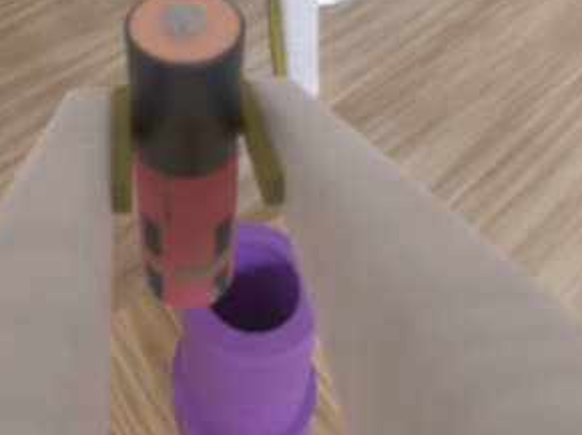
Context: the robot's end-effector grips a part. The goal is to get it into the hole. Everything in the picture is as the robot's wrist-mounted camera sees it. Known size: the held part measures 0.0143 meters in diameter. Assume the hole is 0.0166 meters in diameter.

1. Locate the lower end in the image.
(187, 265)
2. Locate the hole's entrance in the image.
(250, 284)
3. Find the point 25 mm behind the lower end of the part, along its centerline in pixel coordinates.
(186, 162)
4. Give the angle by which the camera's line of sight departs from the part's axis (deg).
31
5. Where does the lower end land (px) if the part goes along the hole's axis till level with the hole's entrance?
(187, 303)
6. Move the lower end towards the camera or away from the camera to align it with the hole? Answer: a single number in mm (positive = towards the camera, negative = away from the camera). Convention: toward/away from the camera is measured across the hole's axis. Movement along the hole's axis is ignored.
-4
